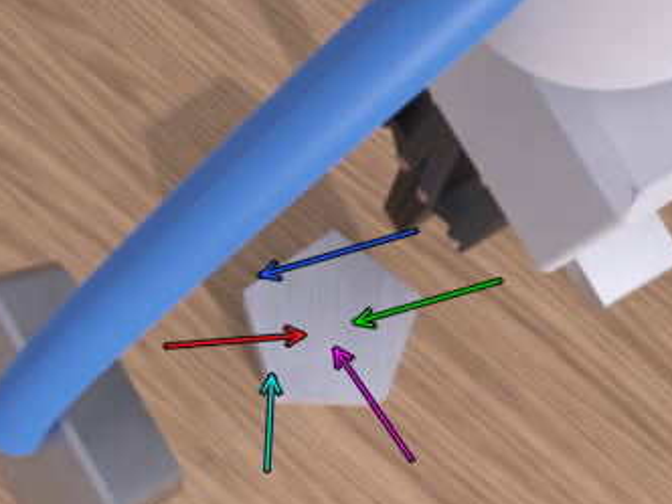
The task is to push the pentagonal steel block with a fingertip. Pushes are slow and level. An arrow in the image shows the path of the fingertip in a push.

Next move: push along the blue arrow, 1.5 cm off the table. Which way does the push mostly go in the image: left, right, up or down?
left

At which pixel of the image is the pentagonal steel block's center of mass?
(326, 329)

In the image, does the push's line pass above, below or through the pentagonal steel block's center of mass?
Above it

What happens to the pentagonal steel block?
It slides, and turns counterclockwise by about 40° (seen from above).
